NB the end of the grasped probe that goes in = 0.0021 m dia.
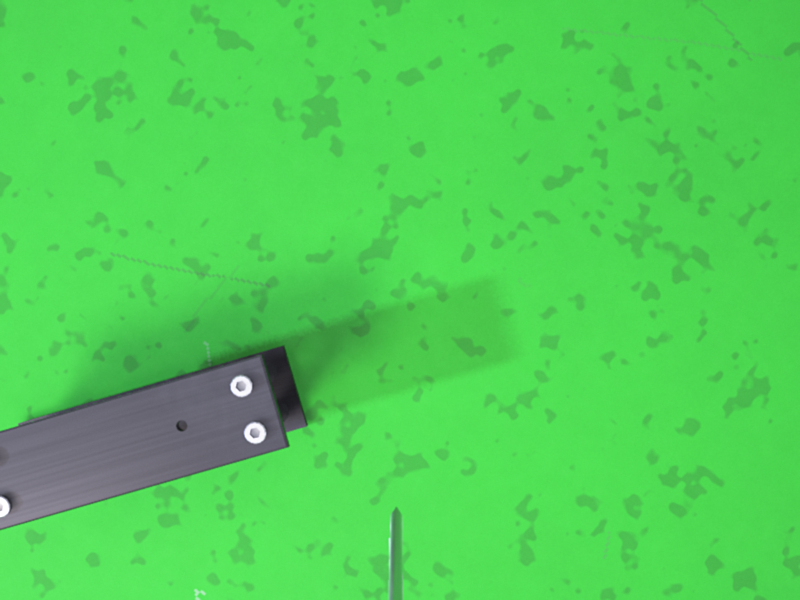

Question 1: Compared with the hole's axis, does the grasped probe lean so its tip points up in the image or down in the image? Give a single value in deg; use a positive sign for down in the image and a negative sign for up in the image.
-13

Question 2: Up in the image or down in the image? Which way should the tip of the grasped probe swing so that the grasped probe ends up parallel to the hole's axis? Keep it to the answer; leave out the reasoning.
down

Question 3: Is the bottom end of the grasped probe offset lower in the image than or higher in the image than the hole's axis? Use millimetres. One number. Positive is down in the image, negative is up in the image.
9.2

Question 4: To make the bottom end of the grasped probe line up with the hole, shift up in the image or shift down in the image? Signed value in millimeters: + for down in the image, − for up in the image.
-9.2

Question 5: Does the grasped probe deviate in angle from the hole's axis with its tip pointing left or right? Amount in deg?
left, 2 deg

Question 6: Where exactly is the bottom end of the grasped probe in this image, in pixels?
[396, 507]

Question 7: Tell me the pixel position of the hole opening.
[181, 425]

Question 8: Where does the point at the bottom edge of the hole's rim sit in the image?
[181, 431]

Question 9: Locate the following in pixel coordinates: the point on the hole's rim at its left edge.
[176, 425]

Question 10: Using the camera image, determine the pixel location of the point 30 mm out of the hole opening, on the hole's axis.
[126, 457]

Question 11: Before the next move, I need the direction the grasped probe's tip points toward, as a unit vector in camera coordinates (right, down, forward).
[0.00, -0.24, 0.97]

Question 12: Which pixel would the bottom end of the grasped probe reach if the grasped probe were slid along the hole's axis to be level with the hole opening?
[401, 471]
